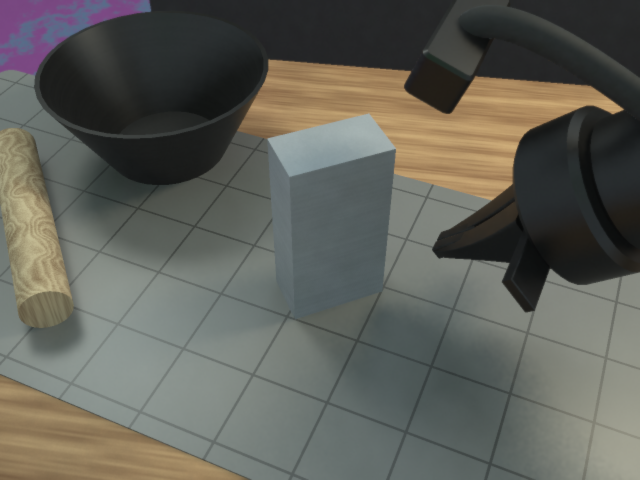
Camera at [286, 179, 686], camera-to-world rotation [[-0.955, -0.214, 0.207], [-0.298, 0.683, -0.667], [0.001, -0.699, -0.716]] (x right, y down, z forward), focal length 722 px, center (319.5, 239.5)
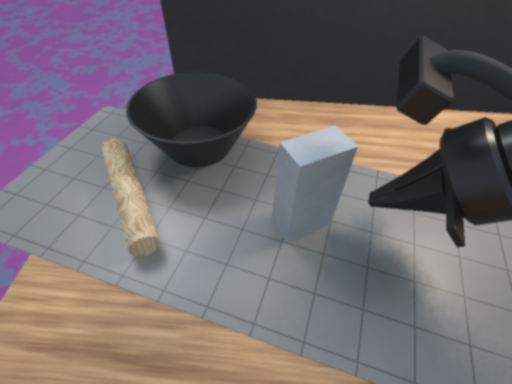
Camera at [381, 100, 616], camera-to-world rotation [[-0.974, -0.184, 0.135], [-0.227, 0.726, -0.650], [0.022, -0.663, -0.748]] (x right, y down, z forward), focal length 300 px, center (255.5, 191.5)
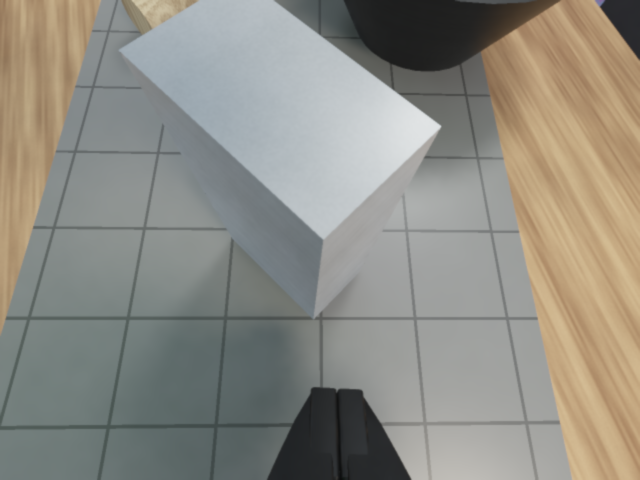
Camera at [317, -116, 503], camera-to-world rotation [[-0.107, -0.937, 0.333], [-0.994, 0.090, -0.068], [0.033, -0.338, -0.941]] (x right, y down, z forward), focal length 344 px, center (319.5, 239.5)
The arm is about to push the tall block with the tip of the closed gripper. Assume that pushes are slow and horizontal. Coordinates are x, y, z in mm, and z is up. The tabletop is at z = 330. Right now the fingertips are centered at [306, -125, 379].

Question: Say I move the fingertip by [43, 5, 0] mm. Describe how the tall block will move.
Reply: It slides along with almost no turn.
